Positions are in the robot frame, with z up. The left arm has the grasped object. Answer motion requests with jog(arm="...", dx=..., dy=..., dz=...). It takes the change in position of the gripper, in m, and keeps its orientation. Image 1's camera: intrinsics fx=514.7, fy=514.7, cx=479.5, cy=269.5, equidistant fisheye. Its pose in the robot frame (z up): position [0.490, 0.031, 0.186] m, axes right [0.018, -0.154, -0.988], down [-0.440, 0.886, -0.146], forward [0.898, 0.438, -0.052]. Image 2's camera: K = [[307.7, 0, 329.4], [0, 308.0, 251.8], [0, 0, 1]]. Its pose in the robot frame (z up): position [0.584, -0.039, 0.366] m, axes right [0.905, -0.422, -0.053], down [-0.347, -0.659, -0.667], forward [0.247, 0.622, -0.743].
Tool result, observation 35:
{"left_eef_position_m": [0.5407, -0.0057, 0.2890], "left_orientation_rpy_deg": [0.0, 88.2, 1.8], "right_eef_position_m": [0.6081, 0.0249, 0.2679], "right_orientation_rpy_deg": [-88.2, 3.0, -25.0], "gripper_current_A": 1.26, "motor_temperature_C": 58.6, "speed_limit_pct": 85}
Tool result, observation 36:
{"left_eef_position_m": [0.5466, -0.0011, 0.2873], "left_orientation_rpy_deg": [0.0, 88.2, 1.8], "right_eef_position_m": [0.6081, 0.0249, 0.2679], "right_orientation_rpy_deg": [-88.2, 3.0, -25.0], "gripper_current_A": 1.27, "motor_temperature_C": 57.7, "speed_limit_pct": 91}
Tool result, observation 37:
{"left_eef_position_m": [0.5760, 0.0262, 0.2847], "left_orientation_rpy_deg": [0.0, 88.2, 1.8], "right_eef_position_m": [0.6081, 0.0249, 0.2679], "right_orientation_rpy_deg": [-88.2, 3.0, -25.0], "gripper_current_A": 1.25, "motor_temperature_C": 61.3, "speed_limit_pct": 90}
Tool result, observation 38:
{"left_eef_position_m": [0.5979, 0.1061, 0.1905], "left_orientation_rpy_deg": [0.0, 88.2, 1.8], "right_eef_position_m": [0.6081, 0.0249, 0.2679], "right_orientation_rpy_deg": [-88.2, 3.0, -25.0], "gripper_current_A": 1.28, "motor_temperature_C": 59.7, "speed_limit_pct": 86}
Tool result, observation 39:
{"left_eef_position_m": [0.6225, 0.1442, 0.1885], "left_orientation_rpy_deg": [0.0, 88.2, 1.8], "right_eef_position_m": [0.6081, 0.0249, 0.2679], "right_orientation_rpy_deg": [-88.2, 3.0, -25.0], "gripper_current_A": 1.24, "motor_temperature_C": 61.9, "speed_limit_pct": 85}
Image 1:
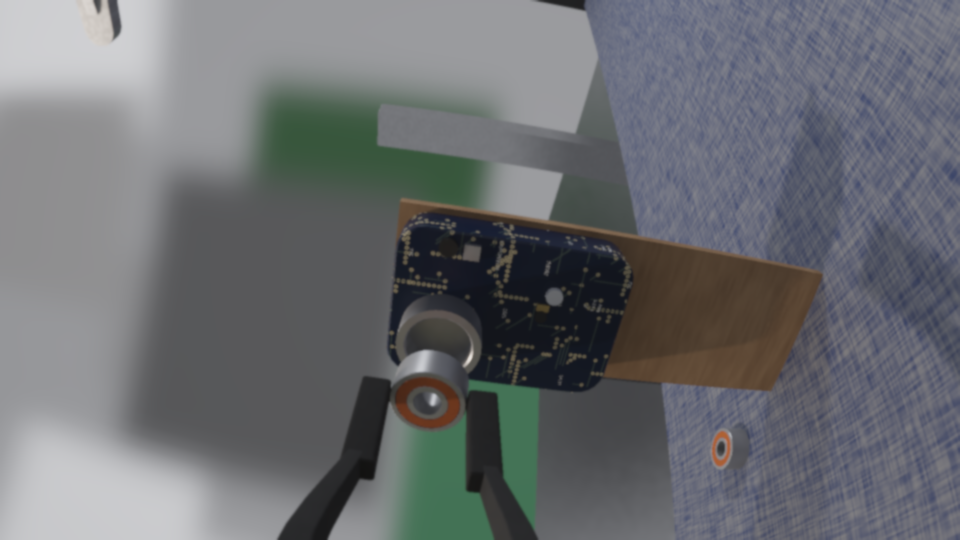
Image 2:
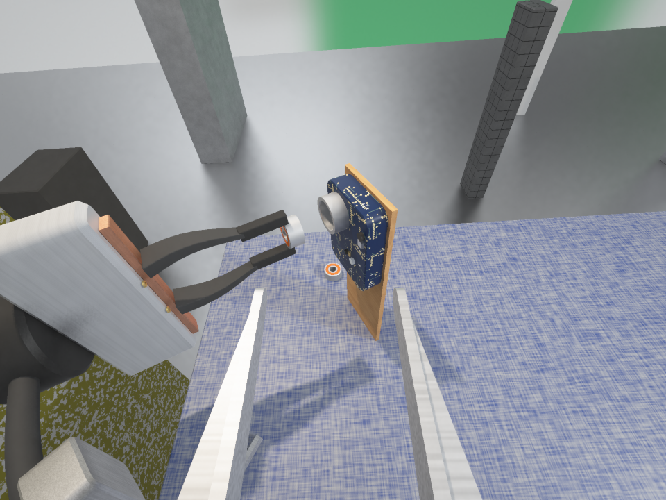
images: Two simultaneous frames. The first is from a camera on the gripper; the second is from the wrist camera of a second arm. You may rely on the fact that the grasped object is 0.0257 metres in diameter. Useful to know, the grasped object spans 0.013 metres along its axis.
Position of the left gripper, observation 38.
[0.5979, 0.1061, 0.1905]
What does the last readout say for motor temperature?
61.9 C
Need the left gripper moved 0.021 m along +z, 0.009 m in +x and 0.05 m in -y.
jog(arm="left", dx=0.0090, dy=-0.0500, dz=0.0210)
